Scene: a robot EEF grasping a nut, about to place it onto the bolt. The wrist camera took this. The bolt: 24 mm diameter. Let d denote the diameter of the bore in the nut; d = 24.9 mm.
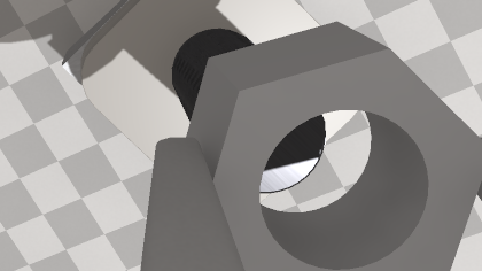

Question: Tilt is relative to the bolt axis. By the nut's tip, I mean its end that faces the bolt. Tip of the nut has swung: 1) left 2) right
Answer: 1

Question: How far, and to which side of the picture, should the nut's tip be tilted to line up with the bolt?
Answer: 3° to the right

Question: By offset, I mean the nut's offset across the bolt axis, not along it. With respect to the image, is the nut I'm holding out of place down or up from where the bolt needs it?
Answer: up

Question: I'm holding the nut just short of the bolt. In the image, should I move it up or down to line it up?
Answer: down
